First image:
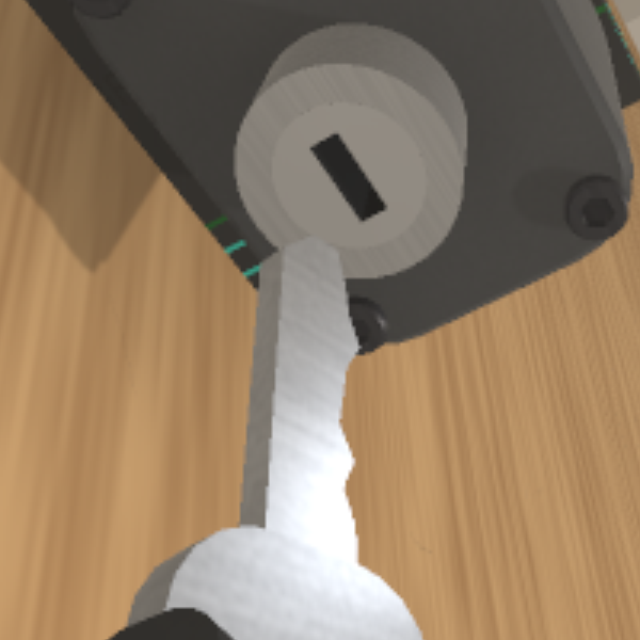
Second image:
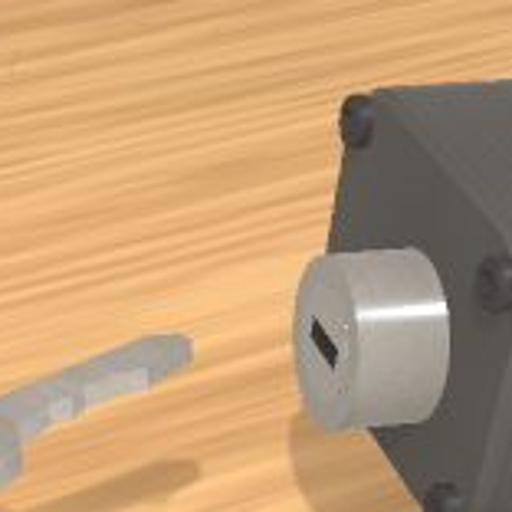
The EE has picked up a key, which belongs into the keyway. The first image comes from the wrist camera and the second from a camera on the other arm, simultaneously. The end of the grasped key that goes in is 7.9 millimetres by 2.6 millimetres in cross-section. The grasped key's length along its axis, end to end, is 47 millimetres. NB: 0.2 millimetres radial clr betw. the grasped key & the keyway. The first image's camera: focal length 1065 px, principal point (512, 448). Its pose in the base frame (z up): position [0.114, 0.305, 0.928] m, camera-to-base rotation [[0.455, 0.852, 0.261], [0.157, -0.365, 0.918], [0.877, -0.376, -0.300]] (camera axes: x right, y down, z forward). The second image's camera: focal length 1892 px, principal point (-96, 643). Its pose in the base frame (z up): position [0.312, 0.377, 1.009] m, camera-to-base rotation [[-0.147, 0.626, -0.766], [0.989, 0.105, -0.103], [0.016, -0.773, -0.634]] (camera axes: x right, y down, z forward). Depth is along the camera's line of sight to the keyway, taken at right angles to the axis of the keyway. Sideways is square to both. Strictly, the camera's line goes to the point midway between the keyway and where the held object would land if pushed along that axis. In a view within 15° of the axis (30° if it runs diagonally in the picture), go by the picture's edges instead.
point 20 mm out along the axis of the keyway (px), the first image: (316, 290)
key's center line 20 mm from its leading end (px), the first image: (303, 475)
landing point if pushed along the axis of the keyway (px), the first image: (342, 163)
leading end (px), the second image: (186, 346)
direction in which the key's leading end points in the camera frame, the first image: [-0.06, -0.85, 0.52]
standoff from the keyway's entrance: 16.5 mm
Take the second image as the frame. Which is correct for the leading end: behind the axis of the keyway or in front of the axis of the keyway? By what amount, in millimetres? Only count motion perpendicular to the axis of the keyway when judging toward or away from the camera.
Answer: 1.2 mm behind
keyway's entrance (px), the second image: (324, 343)
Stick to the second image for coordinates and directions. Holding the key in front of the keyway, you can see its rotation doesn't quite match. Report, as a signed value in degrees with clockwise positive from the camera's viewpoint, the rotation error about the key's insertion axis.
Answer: -11.1 degrees
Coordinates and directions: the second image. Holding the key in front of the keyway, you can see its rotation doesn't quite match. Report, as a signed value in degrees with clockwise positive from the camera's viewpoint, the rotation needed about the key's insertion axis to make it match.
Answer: +11.1 degrees
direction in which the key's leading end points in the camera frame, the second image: [0.86, -0.39, 0.32]
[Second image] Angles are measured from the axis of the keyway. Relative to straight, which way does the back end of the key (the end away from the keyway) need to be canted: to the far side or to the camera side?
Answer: Far side
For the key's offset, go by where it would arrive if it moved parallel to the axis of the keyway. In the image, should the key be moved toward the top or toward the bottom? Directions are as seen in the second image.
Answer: Bottom
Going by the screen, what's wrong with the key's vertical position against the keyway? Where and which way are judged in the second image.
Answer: It's high
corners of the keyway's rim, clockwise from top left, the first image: (309, 147), (337, 131), (388, 208), (361, 222)
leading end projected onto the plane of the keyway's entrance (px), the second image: (320, 335)
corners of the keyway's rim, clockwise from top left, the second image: (314, 315), (338, 350), (334, 372), (310, 336)
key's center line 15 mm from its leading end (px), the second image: (79, 390)
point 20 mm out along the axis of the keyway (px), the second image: (160, 356)
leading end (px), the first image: (314, 250)
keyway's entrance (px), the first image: (349, 178)
